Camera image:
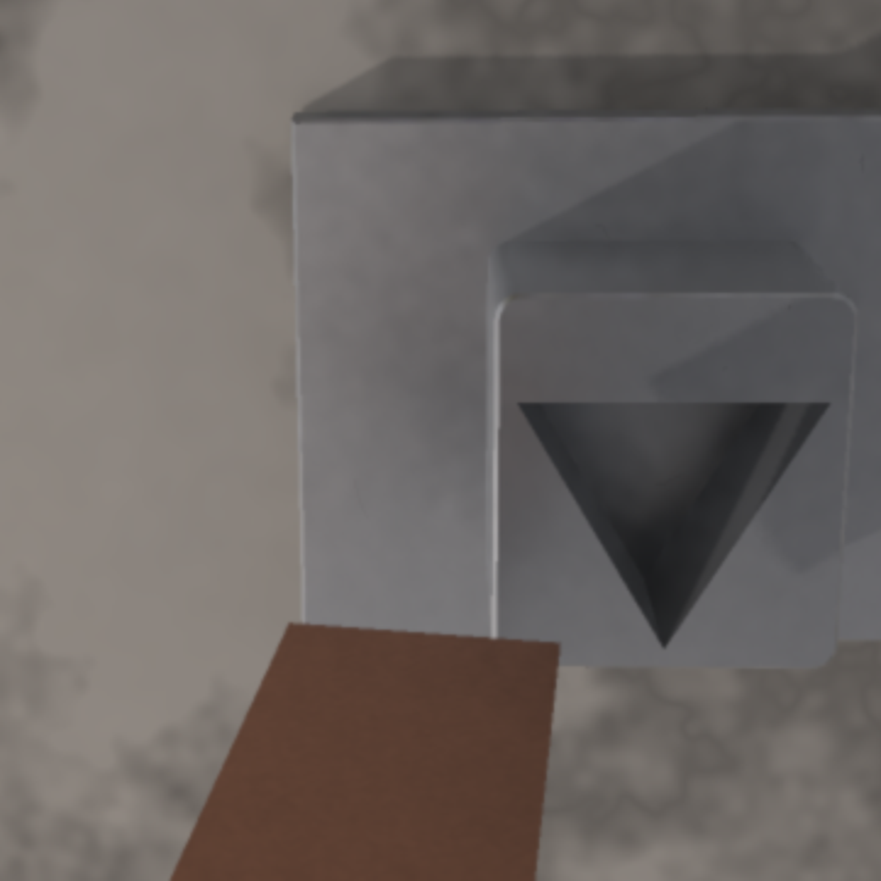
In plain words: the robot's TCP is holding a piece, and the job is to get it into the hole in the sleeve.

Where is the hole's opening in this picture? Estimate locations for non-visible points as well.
x=670, y=487
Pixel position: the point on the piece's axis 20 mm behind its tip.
x=387, y=837
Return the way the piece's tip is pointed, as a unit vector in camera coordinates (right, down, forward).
[0.17, -0.24, 0.95]
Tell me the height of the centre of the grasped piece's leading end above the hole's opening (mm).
17 mm
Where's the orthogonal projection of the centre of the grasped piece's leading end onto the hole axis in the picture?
x=698, y=563
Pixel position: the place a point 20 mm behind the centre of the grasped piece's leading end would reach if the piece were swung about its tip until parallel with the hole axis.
x=420, y=840
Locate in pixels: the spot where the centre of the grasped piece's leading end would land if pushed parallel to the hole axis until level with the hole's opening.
x=423, y=615
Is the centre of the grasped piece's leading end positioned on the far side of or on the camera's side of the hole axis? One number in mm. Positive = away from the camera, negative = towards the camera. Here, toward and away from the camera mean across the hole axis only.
9
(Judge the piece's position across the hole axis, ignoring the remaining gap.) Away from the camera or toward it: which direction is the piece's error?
Away from the camera.
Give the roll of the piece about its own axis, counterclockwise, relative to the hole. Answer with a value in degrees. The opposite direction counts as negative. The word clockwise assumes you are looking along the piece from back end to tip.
-0.8
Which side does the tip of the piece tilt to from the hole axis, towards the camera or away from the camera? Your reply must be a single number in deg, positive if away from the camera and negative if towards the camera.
1.4
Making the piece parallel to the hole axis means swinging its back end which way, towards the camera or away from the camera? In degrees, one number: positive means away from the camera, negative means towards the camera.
1.4
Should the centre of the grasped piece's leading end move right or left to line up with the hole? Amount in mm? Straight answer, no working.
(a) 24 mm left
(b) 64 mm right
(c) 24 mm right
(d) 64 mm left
c
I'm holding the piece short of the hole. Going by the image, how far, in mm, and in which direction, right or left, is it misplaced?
24 mm, left
